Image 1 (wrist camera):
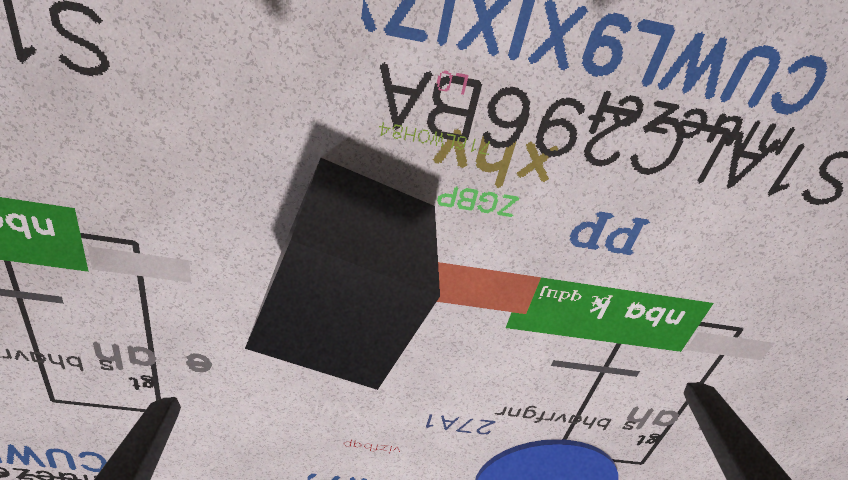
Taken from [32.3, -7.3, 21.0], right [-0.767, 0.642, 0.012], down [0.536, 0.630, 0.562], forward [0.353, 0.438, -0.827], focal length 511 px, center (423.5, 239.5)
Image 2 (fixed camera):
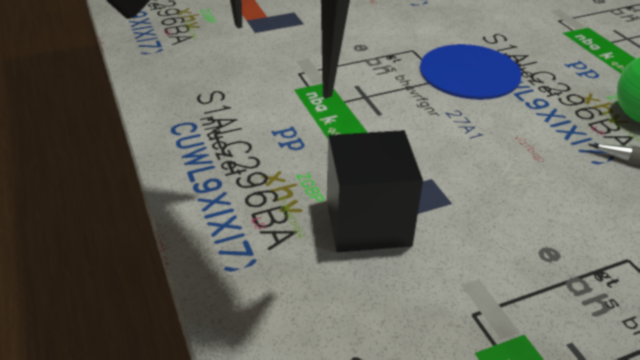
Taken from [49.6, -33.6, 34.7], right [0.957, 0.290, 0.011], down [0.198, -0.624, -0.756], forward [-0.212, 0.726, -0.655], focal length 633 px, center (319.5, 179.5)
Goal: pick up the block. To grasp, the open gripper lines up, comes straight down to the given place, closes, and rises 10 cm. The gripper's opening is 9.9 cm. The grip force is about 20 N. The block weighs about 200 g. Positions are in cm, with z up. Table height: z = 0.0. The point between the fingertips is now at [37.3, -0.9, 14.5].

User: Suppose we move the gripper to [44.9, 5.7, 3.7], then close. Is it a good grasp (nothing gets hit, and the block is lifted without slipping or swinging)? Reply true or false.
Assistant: false

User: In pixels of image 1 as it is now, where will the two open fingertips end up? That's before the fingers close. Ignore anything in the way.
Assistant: [287, 352] and [494, 346]

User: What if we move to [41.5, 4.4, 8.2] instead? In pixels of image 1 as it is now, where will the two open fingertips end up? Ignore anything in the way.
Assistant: [298, 381] and [564, 373]

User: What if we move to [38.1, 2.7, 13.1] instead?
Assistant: [304, 442] and [693, 431]

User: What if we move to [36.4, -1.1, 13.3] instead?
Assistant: [220, 332] and [700, 318]

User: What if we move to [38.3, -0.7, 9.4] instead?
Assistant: [235, 273] and [579, 263]
